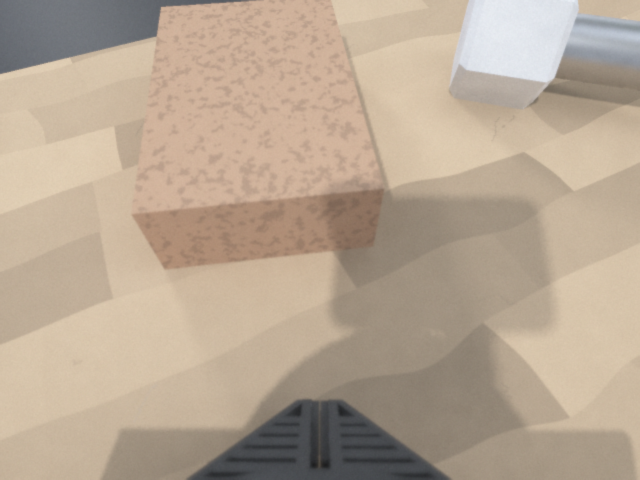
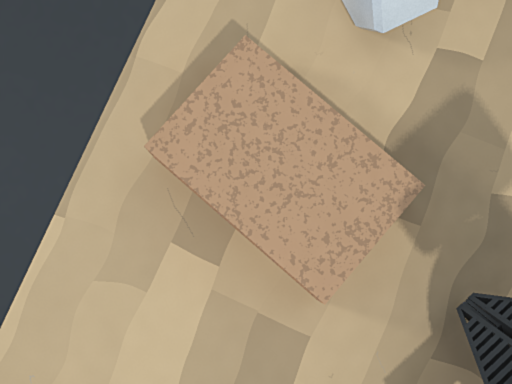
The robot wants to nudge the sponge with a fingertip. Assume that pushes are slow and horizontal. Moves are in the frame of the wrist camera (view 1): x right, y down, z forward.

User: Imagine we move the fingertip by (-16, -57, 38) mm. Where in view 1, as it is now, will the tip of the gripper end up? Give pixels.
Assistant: (274, 199)

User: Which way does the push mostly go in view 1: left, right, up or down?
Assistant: up

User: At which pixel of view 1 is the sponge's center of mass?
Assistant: (257, 115)

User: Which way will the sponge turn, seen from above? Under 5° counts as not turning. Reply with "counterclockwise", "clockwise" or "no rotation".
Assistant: no rotation
